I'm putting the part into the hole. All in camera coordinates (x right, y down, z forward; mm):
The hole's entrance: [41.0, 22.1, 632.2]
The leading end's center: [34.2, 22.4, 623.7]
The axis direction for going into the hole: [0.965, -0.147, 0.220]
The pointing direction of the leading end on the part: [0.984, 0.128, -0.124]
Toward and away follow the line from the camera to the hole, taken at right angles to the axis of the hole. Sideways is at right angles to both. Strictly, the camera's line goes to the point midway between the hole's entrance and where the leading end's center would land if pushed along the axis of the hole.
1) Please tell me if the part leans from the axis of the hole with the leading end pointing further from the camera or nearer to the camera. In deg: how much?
19° nearer
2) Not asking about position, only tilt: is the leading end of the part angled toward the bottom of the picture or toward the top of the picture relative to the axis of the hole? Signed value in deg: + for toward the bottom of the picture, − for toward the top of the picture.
17
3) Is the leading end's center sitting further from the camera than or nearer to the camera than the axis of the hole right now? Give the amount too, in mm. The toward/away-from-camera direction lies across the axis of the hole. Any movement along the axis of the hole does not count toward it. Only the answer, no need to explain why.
6.9 mm nearer
